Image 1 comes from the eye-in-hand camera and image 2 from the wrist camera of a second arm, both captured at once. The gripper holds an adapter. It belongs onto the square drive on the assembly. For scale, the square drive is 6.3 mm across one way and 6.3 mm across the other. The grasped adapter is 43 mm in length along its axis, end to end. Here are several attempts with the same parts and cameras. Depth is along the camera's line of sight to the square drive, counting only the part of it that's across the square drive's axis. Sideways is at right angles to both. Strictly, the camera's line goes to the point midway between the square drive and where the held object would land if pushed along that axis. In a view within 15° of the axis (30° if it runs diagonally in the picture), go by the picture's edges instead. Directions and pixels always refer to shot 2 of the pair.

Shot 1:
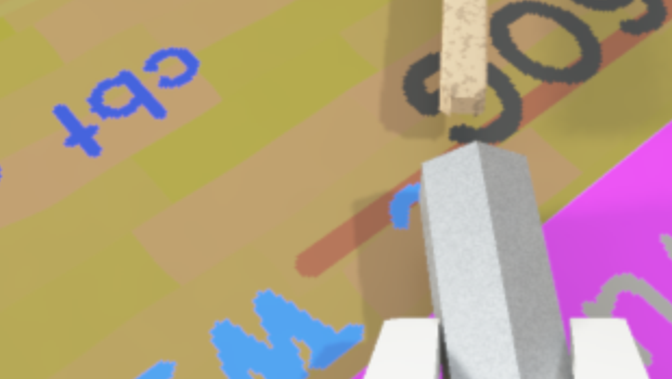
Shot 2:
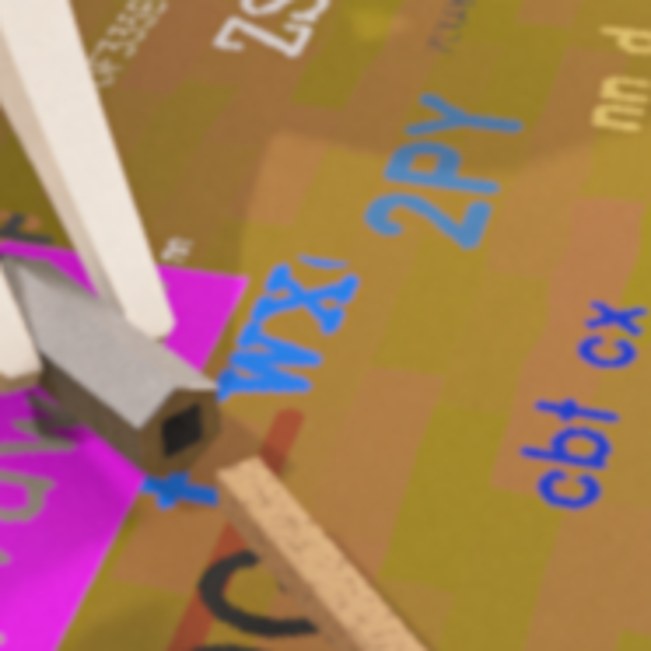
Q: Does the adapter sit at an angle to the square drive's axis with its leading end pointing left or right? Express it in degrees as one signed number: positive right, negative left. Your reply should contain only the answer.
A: 9
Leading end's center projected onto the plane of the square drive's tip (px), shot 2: (223, 480)
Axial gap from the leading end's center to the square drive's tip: 12 mm

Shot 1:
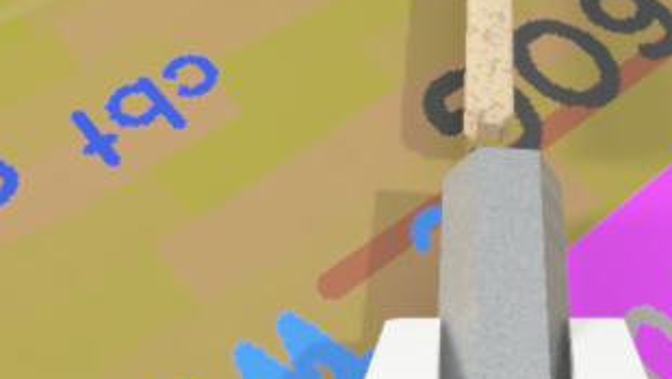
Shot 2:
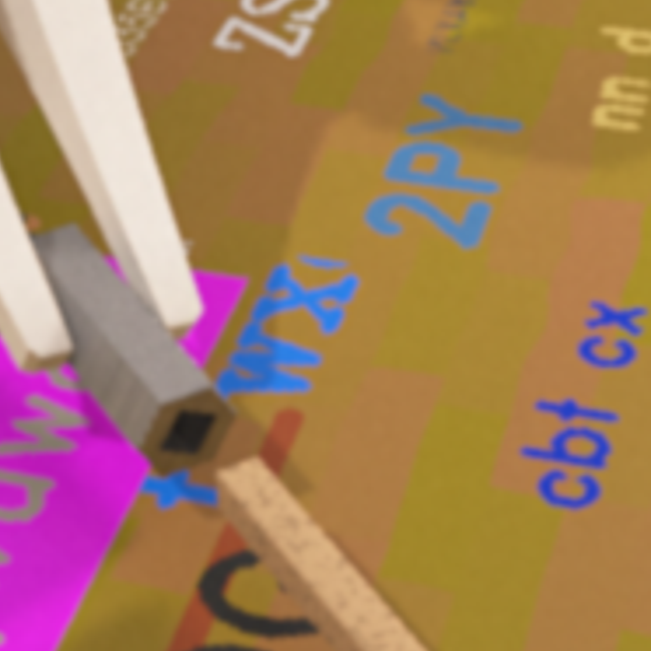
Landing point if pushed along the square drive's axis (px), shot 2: (220, 471)
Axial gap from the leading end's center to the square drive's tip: 9 mm

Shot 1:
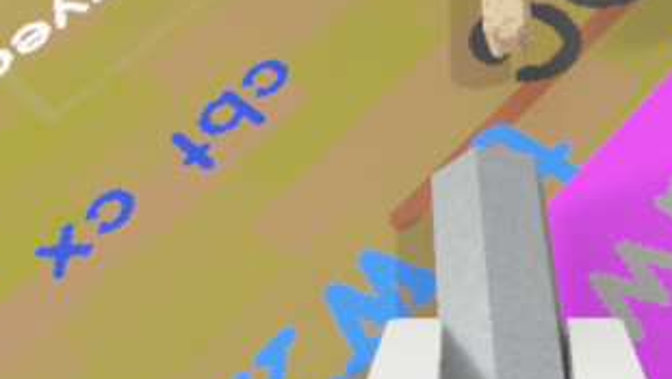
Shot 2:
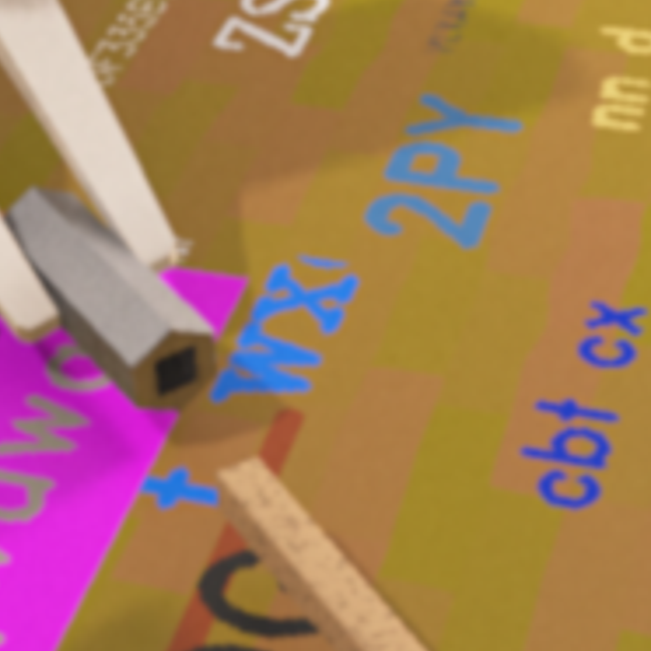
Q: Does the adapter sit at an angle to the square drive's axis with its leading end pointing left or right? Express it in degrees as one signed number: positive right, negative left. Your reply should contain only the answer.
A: 2
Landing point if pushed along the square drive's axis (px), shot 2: (258, 466)
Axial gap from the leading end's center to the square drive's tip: 24 mm

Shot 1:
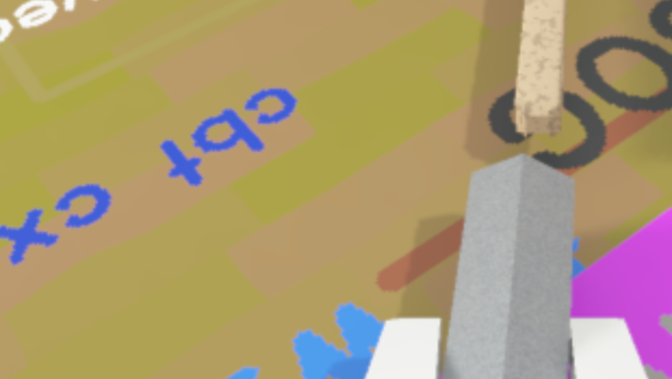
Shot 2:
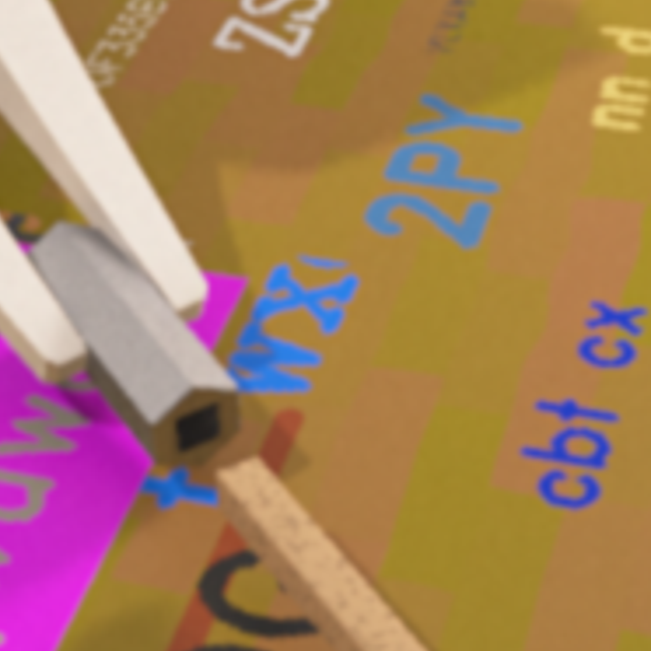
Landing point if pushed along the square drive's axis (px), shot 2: (241, 479)
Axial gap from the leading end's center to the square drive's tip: 12 mm

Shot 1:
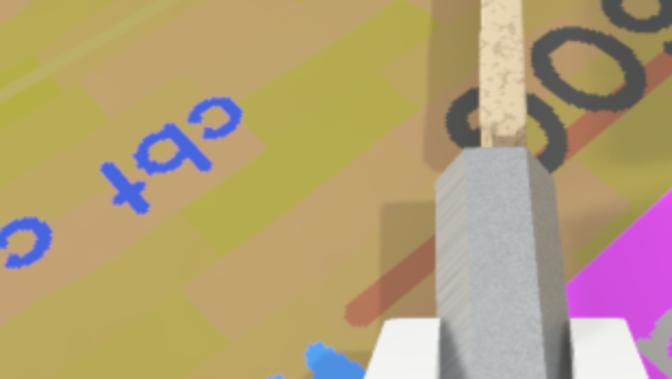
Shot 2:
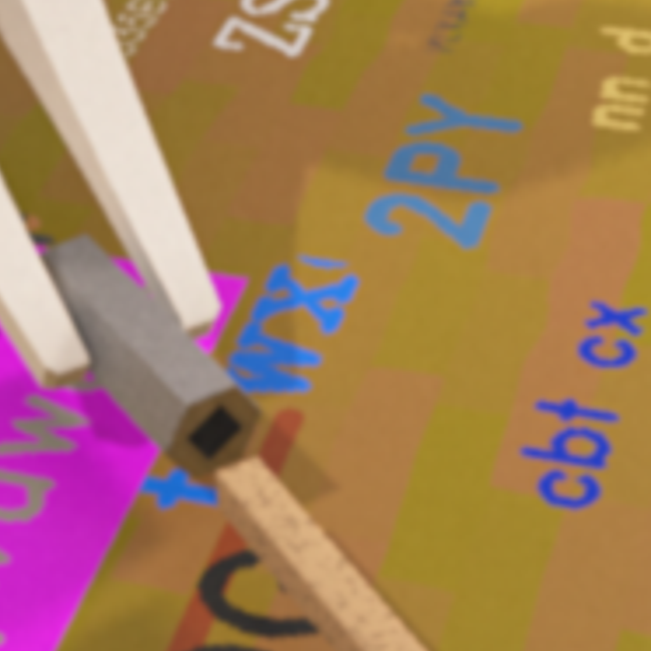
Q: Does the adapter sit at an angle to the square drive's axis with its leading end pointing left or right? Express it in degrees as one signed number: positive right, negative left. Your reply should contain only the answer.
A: 2
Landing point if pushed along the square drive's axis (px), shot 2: (240, 463)
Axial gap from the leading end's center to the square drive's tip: 7 mm

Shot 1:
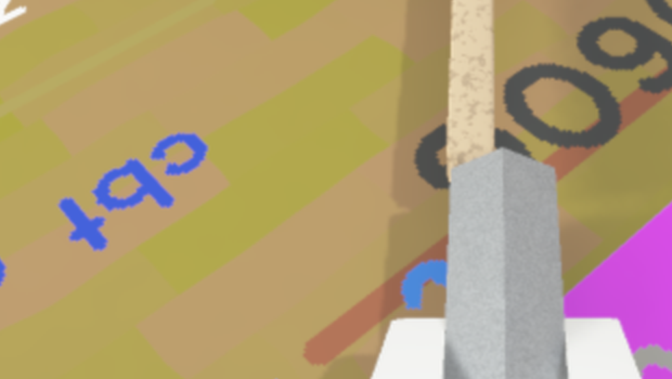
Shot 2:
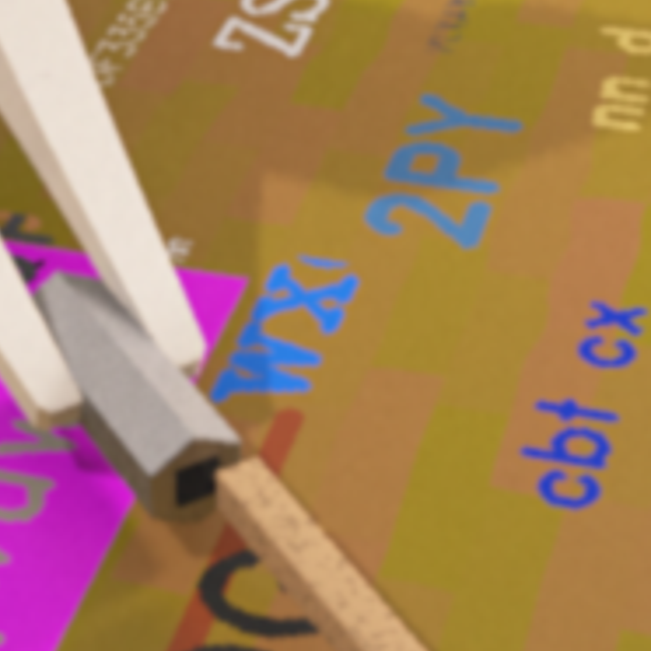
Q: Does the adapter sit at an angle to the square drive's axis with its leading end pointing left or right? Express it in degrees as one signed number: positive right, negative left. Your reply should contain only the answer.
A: 0
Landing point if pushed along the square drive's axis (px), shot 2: (204, 489)
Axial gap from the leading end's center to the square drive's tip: 2 mm
